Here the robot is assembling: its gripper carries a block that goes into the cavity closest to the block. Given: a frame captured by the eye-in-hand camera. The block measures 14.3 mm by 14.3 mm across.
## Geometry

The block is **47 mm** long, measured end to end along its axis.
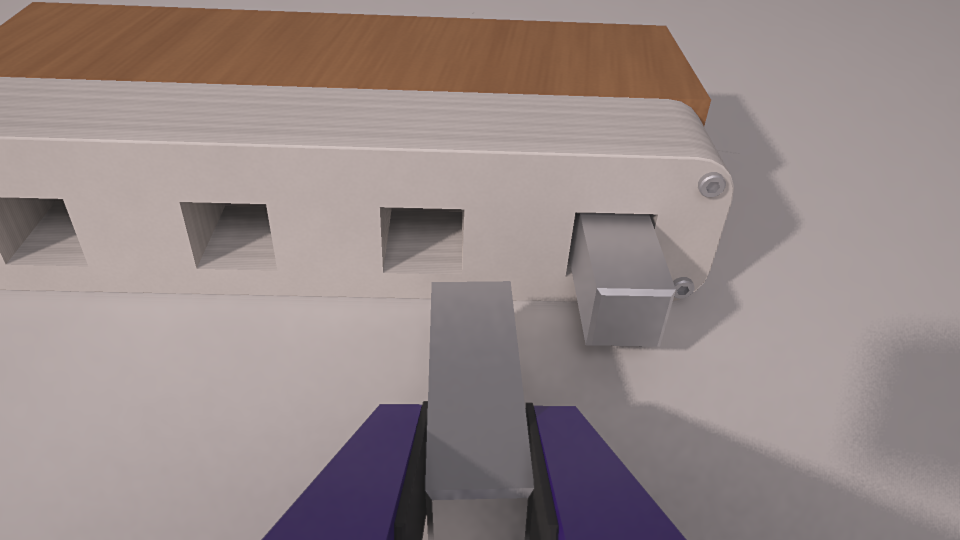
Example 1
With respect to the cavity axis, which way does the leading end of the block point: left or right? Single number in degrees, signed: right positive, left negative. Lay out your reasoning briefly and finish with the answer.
Leading end at [470, 309]
30 mm back along its center line: [475, 433]
If it were straight, that would be at [472, 438]
The difference has a component of 2.5 px right
At about 6.45 px/mm, that's 2.5 / 6.45 = 0.4 mm
Its rear end leans asin(0.4 / 30) = 1° that way, so its leading end points left
Final answer: -1
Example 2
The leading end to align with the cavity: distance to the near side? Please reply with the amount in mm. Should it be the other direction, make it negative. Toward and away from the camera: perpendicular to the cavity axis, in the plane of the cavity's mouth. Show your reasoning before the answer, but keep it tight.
Leading end at [470, 309], cavity at [422, 242]
Gap along the axis ≈ 18.8 mm
Pushed straight in, it lands at [470, 248]
Its miss has a component of 5.2 px to the far side
Scale that way ≈ 3.86 px/mm
Offset = 5.2 / 3.86 = 1.3 mm
Final answer: 1.3
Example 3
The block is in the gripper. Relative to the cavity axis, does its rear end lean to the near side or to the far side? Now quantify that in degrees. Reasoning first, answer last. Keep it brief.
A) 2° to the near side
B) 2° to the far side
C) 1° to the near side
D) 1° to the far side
If it were straight, the block would be seen about 42° from end-on
It's seen about 40° from end-on
Its rear end leans 42 - 40 = 2° to the near side, so its leading end points to the far side
Final answer: A
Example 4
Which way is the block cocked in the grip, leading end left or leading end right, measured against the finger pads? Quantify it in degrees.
Left, 2°
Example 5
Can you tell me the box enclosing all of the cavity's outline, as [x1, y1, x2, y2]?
[379, 207, 464, 274]
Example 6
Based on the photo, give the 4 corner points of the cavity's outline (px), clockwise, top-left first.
[379, 207], [464, 209], [462, 274], [383, 272]
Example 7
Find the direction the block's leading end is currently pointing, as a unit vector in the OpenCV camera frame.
[-0.04, -0.59, 0.80]
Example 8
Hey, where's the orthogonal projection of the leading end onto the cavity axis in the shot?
[418, 302]
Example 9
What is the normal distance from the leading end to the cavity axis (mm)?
10.0 mm
